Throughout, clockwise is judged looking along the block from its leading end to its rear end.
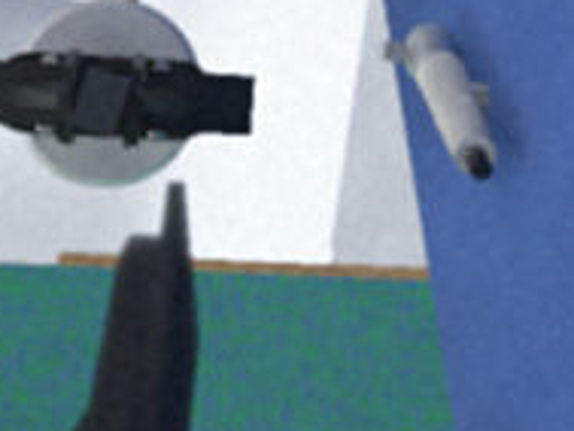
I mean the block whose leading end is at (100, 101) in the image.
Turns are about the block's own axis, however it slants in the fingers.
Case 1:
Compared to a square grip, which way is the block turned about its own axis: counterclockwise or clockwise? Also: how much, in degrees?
14° clockwise

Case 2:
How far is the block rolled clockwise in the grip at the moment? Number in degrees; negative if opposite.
14
